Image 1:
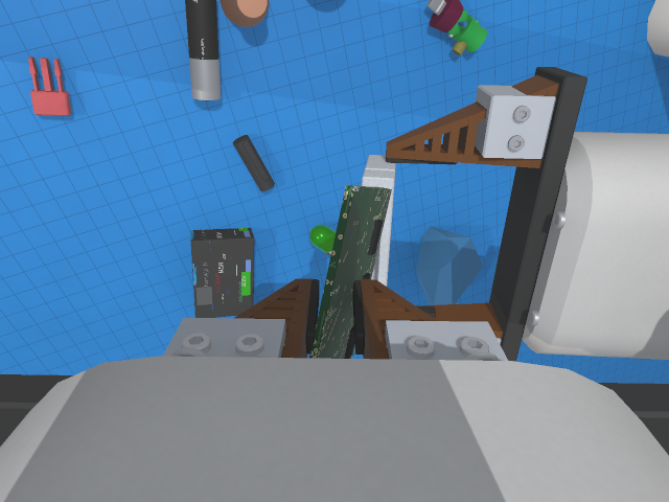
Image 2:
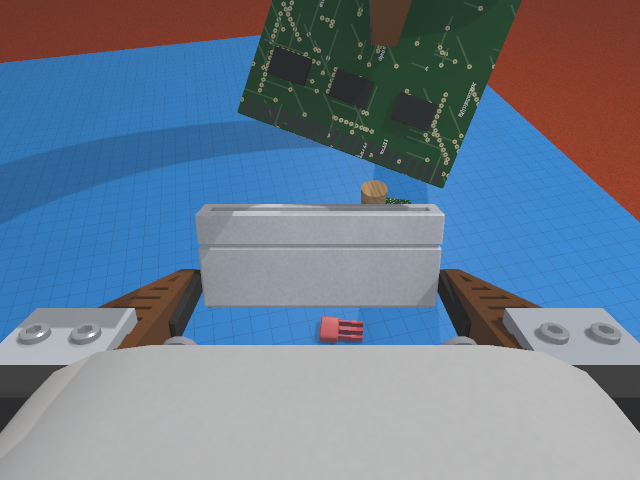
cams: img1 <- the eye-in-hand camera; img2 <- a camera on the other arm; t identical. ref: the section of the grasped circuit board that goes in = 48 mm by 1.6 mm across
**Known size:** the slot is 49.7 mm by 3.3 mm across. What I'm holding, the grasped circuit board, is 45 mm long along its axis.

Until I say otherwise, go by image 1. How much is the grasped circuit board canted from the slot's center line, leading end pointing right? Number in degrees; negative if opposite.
9
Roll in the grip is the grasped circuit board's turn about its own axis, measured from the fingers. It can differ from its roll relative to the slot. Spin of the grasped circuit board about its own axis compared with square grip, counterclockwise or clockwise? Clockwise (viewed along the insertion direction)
clockwise
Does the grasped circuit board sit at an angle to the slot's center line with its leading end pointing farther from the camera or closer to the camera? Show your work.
Leading end at (369,273)
30 mm back along its center line: (342,296)
If it were straight, that would be at (358,342)
The difference has a component of 36.5 px closer to the camera
At about 3.7 px/mm, that's 36.5 / 3.7 = 9.9 mm
Its rear end leans asin(9.9 / 30) = 19° that way, so its leading end points farther from the camera
Final answer: farther
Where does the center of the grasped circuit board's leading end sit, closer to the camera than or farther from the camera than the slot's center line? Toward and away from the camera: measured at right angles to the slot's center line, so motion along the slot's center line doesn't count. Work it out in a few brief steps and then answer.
Image 1: leading end at (369,273), slot at (373,264)
Image 2: leading end at (339,150), slot at (319,208)
Let g be the gap along the axis, d the offset away from image 1's camera, and s the offset to the right in image 1
s ≈ -0.6 mm
In image 1 it looks 2.8 mm out along the axis: 0.49 g + 0.87 d = 2.8
In image 2 it looks 12.7 mm out along the axis: 0.96 g + 0.02 d - 0.27 s = 12.7
Solving: g = 13.1 mm, d = -4.2 mm
Final answer: closer
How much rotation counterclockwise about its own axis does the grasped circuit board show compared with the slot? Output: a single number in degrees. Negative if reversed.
-7
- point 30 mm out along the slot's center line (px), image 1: (364,322)
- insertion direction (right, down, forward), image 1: [0.15, -0.46, 0.87]
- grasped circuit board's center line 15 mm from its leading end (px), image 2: (363,83)
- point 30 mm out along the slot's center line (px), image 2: (319,68)
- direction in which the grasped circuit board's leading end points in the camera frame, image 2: [-0.34, 0.92, 0.19]
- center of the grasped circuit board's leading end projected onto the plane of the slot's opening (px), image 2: (338,208)
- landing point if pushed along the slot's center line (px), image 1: (373,251)
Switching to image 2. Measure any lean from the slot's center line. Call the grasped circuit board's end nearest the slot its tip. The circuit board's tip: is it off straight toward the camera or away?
Toward, by 9°.
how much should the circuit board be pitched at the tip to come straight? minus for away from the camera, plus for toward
-9°
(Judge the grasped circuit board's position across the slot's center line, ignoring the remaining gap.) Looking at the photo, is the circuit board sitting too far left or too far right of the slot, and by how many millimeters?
Too far right, 4.2 mm
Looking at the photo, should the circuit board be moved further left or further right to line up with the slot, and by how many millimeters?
Further left, 4.2 mm
